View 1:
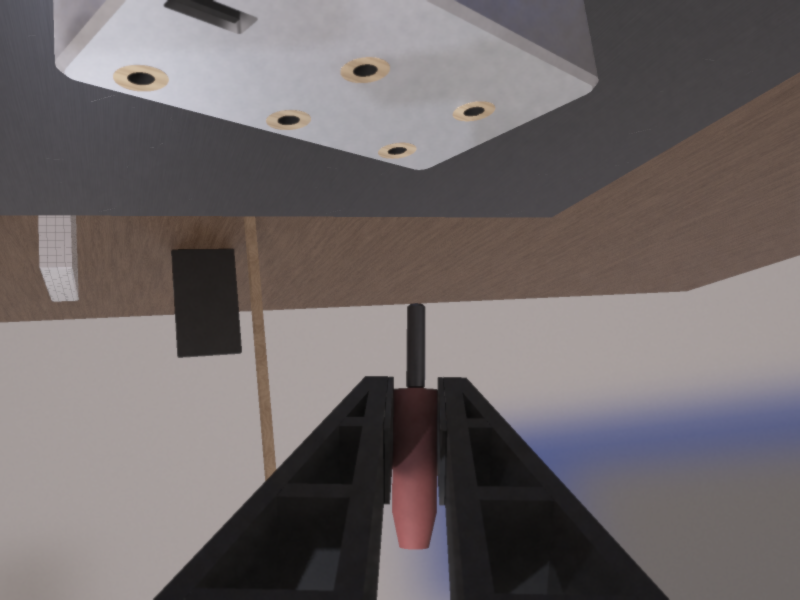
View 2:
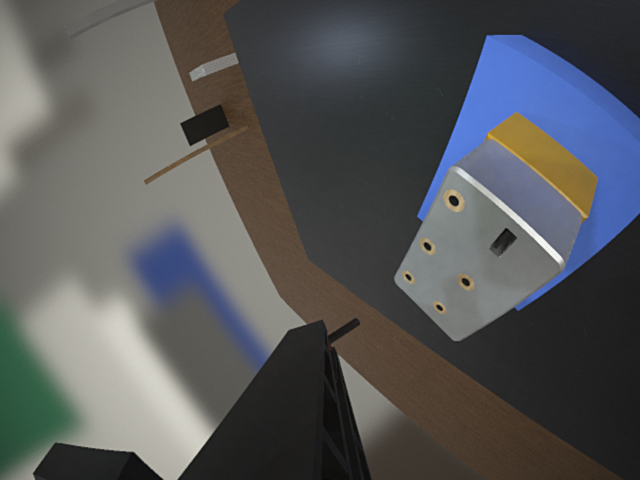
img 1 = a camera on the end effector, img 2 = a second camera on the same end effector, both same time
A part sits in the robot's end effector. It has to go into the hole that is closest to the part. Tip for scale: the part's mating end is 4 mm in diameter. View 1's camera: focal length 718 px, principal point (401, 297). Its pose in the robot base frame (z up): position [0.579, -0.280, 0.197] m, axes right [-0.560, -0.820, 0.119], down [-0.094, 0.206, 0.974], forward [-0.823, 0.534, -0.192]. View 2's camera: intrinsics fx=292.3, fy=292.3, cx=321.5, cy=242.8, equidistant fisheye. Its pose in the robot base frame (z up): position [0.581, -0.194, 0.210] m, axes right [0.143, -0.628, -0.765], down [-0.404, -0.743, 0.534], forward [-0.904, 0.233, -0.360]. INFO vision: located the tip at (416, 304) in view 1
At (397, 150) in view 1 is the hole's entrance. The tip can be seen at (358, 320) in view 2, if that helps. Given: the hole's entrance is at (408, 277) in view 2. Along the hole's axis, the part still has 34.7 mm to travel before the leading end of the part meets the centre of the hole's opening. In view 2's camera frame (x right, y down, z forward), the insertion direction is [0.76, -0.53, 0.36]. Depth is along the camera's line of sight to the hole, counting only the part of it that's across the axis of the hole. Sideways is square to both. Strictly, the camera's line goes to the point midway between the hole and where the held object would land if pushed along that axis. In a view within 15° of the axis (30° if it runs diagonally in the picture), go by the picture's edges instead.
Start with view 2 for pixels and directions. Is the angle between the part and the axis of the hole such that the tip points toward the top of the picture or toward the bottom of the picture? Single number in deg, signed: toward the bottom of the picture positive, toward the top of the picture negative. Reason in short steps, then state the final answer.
Tip at (358, 320)
10 mm back along its center line: (340, 332)
If it were straight, that would be at (341, 334)
The difference has a component of 2.4 px toward the top of the picture
At about 2.21 px/mm, that's 2.4 / 2.21 = 1.1 mm
Its tail end leans asin(1.1 / 10) = 6° that way, so its tip points toward the bottom of the picture
Answer: 6
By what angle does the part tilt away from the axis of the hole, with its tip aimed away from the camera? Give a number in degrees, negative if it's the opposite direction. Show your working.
If it were straight, the part would be seen about 73° from end-on
It's seen about 68° from end-on
Its tail end leans 73 - 68 = 5° nearer to the camera, so its tip points further from the camera
Answer: 5
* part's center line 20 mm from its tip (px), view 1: (415, 399)
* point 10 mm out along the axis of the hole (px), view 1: (402, 193)
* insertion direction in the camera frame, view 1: [-0.12, -0.97, 0.19]
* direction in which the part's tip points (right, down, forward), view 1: [0.01, -0.98, 0.19]
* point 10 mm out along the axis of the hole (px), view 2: (395, 289)
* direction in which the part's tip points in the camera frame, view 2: [0.82, -0.42, 0.39]
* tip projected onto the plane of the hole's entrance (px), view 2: (407, 277)
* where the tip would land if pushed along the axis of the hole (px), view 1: (397, 152)
